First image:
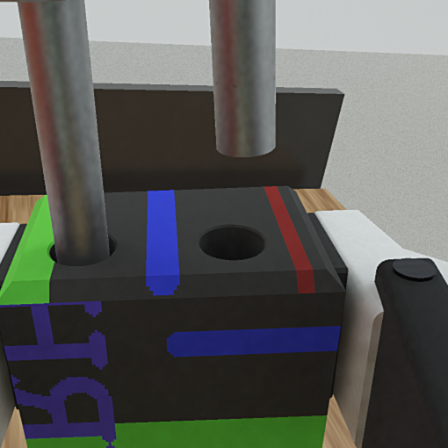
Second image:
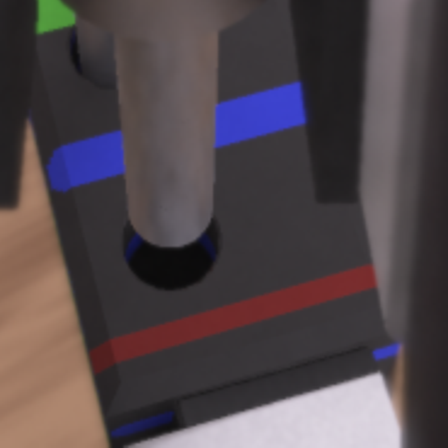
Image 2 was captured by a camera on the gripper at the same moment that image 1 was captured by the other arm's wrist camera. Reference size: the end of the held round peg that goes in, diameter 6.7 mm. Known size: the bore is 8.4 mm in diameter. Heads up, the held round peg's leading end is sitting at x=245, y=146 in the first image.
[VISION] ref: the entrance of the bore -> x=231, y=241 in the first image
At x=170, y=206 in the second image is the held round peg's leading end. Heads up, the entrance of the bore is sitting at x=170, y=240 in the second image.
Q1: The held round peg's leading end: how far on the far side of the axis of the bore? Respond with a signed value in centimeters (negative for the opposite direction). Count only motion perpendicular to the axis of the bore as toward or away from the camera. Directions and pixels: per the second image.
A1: -0.13

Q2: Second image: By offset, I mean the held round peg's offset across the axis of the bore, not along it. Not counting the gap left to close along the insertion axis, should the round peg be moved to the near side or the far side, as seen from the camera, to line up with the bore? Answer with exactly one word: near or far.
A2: far

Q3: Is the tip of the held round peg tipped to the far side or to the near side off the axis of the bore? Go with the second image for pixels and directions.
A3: Near side

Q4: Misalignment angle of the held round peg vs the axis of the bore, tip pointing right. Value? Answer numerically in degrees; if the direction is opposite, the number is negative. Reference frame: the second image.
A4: 0
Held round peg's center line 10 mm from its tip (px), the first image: x=243, y=57
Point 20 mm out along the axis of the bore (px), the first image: x=236, y=84
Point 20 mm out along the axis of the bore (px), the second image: x=168, y=158
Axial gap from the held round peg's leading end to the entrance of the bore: 1.29 cm
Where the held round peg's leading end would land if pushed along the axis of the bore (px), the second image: x=171, y=255
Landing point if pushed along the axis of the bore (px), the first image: x=242, y=242

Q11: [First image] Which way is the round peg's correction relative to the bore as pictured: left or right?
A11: Left
